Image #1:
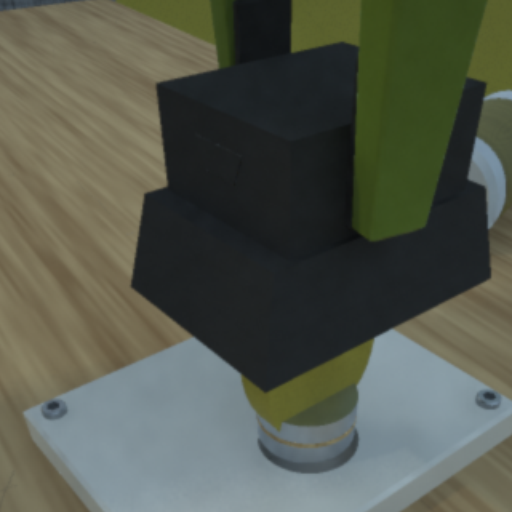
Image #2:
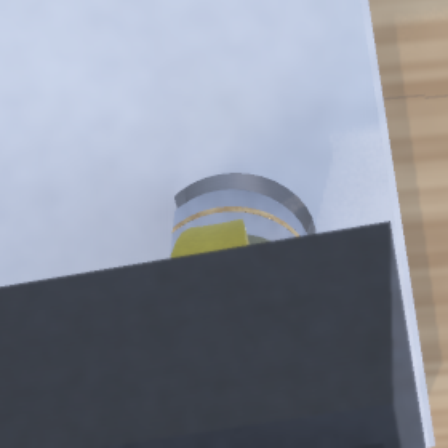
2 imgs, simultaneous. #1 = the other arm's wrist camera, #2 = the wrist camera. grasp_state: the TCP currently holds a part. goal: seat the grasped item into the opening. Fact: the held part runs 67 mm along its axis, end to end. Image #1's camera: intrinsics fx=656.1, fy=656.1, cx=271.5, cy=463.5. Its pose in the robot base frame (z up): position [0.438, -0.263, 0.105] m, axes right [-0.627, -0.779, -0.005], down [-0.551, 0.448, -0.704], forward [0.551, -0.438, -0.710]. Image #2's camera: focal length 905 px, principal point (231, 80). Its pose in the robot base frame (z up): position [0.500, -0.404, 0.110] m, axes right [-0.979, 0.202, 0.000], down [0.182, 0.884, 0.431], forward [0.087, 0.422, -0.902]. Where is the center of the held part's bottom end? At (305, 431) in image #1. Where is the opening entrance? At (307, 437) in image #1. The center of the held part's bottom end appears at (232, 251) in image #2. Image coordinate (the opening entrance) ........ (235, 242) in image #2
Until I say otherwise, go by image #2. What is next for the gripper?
It's lined up and straight, so guide it straight in.
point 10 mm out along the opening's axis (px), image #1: (309, 401)
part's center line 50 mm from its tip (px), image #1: (315, 198)
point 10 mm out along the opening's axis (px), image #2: (235, 289)
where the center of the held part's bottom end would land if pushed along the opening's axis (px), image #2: (232, 244)
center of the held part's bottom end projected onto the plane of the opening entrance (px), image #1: (305, 436)
